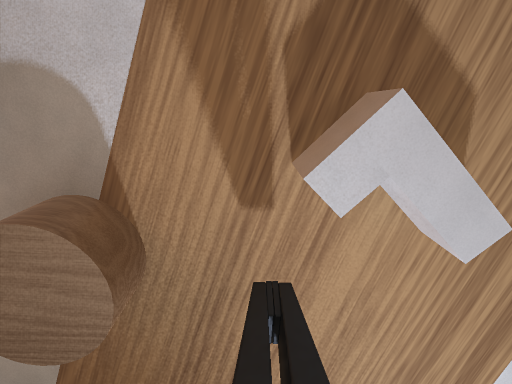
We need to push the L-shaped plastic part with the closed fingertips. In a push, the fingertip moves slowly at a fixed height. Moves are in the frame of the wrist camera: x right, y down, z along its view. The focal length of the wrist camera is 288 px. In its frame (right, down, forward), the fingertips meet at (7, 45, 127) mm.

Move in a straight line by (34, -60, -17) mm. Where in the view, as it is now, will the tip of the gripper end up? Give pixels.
(362, 154)

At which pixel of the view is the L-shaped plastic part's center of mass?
(394, 173)

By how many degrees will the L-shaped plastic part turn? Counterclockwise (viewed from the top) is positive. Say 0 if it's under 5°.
-36

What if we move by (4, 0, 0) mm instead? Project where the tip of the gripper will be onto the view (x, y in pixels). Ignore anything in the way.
(280, 294)
